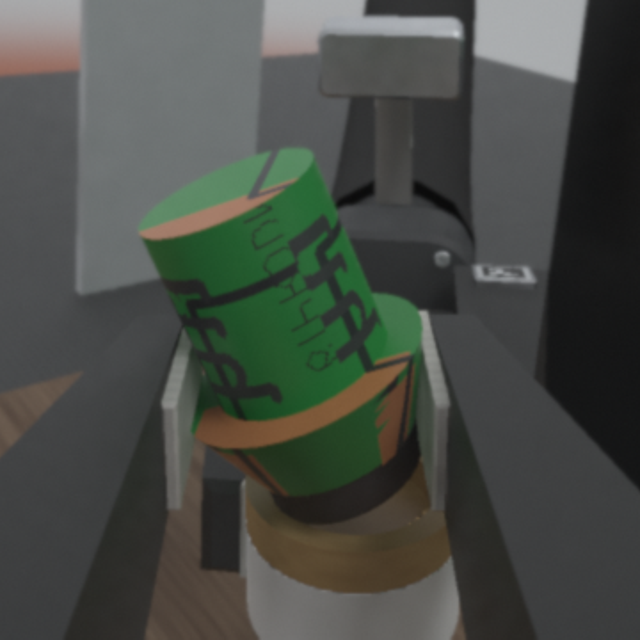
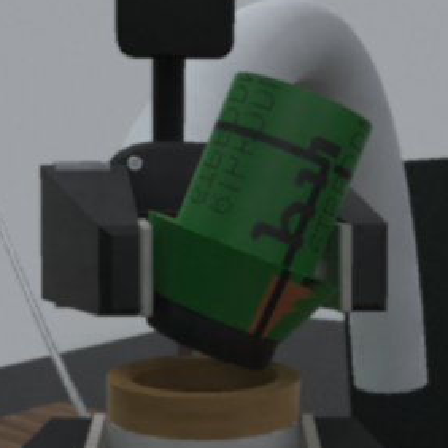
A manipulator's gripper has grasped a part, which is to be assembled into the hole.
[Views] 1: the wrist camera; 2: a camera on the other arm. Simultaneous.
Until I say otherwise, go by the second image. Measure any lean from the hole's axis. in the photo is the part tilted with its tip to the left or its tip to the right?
left

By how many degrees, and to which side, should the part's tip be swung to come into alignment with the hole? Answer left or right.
22 degrees, right

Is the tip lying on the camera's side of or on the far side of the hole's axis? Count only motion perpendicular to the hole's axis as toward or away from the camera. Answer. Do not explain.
Far side

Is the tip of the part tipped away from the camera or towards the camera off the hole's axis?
Towards
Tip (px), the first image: (349, 468)
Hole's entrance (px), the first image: (353, 477)
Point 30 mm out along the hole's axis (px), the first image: (355, 314)
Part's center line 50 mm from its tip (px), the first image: (229, 199)
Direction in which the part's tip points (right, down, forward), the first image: [0.38, 0.90, 0.20]
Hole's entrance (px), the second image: (203, 374)
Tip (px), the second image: (205, 344)
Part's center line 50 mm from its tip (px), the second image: (300, 108)
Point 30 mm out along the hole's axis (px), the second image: (203, 218)
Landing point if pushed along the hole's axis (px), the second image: (205, 368)
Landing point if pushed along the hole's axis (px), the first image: (349, 494)
